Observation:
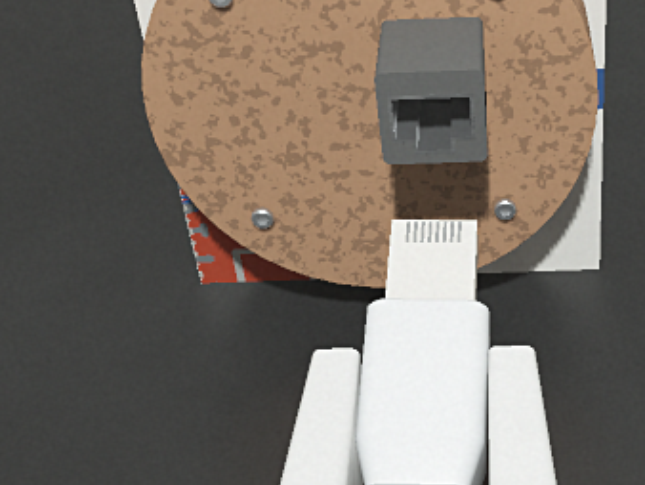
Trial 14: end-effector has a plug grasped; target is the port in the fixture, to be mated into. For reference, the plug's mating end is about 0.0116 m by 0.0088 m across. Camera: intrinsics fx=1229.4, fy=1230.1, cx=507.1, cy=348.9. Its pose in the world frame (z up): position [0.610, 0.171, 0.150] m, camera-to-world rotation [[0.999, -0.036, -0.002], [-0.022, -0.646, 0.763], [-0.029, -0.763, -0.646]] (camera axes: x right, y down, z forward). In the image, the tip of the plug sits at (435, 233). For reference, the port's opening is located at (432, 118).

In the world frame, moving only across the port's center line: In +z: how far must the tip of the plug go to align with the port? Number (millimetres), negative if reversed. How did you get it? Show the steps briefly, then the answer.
Move right ≈ -1.3 mm, along [0.99, 0.00, -0.11]
Move away from the camera ≈ -3.0 mm, along [-0.11, 0.00, -0.99]
z: -1.3 × -0.11 + -3.0 × -0.99 = 3.1 mm
=> +3.1

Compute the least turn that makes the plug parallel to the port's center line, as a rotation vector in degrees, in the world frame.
[-18, 0, 3]

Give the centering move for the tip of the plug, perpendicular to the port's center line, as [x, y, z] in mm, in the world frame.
[-1.0, 0.0, 3.1]

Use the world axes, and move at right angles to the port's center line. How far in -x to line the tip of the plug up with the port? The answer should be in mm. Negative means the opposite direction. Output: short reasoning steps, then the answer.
Move right ≈ -1.3 mm, along [0.99, 0.00, -0.11]
Move away from the camera ≈ -3.0 mm, along [-0.11, 0.00, -0.99]
x: -1.3 × 0.99 + -3.0 × -0.11 = -1.0 mm
=> +1.0

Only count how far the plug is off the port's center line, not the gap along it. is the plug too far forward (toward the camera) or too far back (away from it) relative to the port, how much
too far back, 3.0 mm

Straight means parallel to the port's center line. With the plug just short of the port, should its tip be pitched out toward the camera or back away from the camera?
Back away from the camera

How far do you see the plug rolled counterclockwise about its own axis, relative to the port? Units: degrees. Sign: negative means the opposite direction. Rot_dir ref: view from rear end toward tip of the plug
-1

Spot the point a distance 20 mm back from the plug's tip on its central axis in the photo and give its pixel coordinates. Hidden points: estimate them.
(428, 356)

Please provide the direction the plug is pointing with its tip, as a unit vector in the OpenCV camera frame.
[0.02, -0.85, 0.52]

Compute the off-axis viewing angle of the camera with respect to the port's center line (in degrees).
30

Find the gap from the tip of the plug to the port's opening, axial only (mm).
26.4

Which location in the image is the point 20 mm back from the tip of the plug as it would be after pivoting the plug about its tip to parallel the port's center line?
(432, 324)

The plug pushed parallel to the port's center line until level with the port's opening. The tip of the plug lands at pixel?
(439, 135)
